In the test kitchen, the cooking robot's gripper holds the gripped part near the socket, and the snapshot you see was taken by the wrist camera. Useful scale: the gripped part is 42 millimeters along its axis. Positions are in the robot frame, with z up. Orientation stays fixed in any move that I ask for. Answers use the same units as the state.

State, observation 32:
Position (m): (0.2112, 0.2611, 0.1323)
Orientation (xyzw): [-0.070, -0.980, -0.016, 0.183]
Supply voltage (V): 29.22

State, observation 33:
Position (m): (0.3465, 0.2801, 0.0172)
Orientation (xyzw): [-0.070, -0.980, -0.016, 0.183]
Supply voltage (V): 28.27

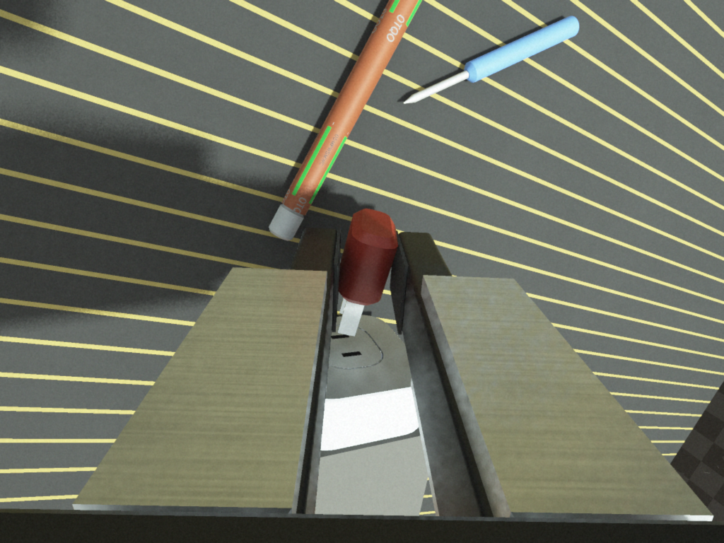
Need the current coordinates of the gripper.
(0.3465, 0.2801, 0.0172)
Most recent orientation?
[-0.070, -0.980, -0.016, 0.183]
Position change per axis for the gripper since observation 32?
(0.1353, 0.0190, -0.1151)
